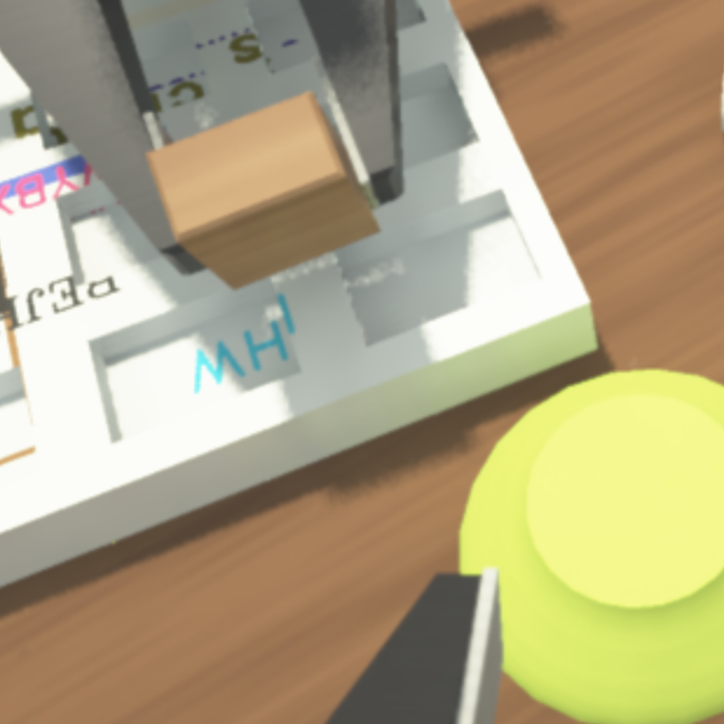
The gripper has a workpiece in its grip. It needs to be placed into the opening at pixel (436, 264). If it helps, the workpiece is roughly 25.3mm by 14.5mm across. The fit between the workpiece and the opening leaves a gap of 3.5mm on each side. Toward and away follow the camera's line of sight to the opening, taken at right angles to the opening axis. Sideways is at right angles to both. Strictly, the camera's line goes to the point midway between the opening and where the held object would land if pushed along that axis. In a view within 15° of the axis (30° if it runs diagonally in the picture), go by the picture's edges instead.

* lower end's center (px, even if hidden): [294, 223]
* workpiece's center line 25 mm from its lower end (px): [251, 172]
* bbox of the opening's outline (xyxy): [332, 187, 543, 346]
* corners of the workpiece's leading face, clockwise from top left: [212, 216], [348, 163], [376, 230], [238, 285]
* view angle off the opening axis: 34°
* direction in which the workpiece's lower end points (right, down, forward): [-0.03, 0.26, 0.96]
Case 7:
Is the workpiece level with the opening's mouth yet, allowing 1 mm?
no
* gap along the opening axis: 16 mm
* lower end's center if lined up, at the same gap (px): [418, 212]
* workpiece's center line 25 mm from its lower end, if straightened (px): [247, 131]
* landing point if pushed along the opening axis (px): [320, 274]
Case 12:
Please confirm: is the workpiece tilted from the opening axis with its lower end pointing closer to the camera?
no
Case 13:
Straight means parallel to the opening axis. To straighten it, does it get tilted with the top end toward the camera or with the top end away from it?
Top away
